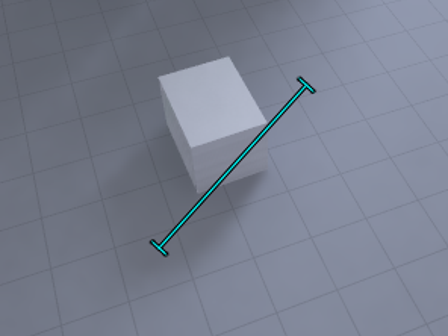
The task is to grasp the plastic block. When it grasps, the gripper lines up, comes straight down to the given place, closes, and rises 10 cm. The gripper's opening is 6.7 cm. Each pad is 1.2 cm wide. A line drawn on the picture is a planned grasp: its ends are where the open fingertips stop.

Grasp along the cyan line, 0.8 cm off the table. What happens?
It slips out as the fingers close.
